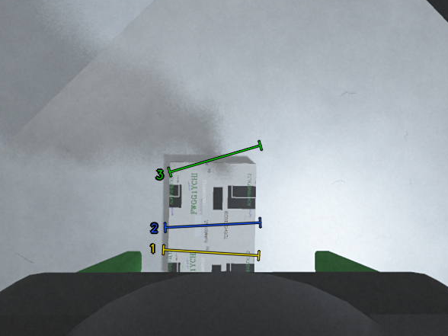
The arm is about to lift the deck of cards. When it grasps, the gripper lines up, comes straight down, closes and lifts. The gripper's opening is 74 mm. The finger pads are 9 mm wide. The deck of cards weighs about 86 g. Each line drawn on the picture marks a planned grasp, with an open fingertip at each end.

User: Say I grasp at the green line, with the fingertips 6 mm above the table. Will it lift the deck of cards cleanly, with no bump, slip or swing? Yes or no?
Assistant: No
